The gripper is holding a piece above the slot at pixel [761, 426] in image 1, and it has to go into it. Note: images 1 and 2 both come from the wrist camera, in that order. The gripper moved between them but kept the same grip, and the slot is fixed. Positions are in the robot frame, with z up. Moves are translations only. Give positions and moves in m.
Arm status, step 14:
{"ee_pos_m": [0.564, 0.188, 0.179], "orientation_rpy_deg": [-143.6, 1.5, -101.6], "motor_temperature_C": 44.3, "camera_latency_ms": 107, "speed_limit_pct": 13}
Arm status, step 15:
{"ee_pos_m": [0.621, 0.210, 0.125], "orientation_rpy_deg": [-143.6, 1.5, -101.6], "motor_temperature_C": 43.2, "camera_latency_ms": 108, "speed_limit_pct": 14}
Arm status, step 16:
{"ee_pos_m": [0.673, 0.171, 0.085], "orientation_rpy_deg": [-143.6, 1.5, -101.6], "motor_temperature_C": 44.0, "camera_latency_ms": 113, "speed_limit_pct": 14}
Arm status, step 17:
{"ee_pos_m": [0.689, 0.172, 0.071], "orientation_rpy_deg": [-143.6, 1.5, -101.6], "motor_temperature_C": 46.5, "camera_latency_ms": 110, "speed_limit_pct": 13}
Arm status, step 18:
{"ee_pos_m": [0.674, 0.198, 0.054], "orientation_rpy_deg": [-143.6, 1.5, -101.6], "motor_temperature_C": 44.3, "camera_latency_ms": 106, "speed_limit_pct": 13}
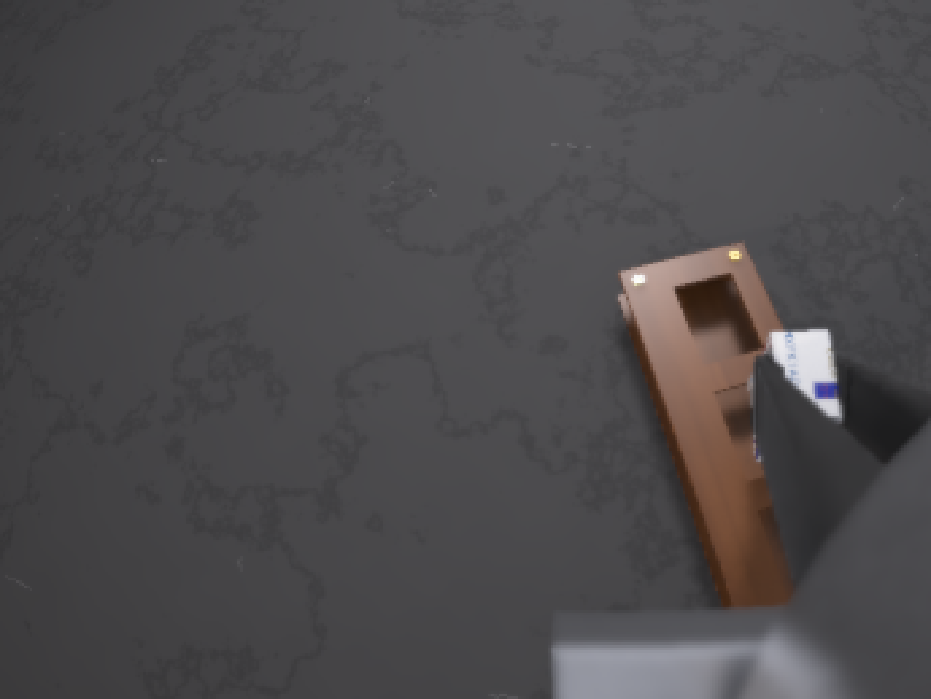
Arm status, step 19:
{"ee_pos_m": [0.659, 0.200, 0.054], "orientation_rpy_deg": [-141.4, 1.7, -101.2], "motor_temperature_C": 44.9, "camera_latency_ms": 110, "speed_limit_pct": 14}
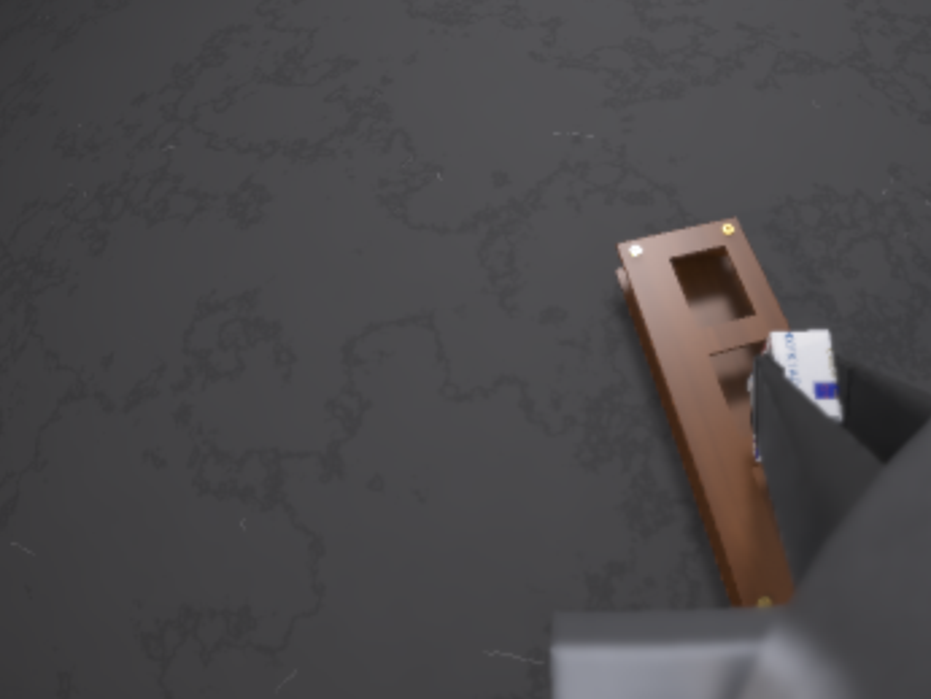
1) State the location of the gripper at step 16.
[0.673, 0.171, 0.085]
